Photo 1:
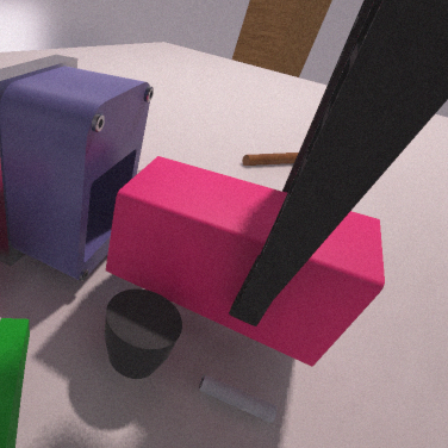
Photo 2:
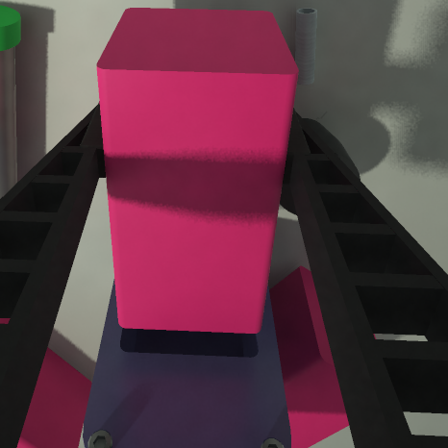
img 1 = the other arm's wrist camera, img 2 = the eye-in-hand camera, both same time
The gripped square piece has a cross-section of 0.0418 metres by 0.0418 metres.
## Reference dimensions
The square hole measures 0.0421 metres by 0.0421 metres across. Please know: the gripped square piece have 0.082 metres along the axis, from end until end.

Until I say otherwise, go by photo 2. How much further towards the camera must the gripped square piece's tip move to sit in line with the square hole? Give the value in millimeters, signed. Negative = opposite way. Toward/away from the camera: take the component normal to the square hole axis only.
-0.1
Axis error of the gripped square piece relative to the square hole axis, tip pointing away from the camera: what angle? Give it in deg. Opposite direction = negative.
0
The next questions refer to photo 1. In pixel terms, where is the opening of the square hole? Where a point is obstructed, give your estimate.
(110, 205)
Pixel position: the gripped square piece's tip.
(132, 213)
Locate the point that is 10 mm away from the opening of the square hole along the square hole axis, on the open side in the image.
(130, 213)
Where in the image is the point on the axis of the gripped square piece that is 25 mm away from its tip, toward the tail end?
(186, 233)
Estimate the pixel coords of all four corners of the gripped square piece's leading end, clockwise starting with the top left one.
(116, 192), (159, 154), (143, 228), (104, 273)
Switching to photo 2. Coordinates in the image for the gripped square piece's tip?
(191, 269)
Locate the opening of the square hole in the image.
(190, 292)
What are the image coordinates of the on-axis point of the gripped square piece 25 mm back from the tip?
(192, 212)
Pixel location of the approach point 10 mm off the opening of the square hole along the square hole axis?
(191, 271)
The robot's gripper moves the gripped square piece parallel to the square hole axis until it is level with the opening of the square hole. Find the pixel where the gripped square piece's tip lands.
(190, 292)
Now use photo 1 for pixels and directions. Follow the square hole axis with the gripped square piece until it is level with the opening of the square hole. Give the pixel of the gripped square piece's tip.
(110, 205)
